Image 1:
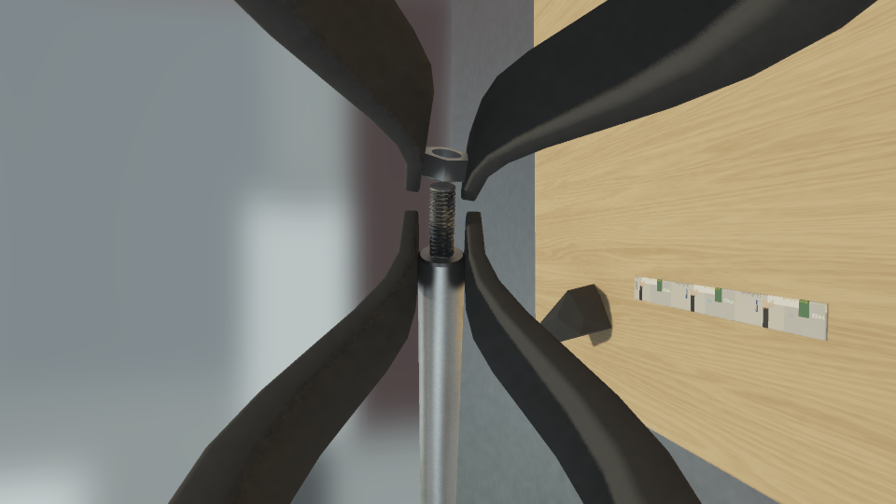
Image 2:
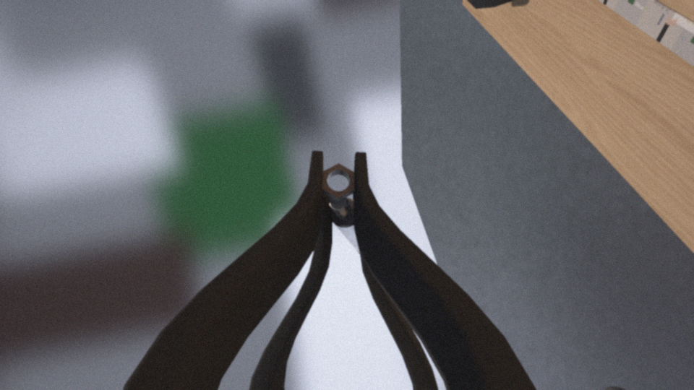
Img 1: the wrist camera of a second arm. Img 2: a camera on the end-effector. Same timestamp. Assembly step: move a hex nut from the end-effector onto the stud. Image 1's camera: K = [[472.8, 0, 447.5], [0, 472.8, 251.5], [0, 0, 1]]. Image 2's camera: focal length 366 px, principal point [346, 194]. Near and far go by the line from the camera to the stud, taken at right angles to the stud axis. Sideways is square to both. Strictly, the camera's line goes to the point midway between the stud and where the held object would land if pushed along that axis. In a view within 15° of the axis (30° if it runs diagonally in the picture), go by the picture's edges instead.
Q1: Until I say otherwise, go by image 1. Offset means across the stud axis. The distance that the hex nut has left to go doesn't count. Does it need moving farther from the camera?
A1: No.

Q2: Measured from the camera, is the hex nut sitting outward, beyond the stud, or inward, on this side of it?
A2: Outward

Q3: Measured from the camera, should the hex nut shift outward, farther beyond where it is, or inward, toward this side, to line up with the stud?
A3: Inward

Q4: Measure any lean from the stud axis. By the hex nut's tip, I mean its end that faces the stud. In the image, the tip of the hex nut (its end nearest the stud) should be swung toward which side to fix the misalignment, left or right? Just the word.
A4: right
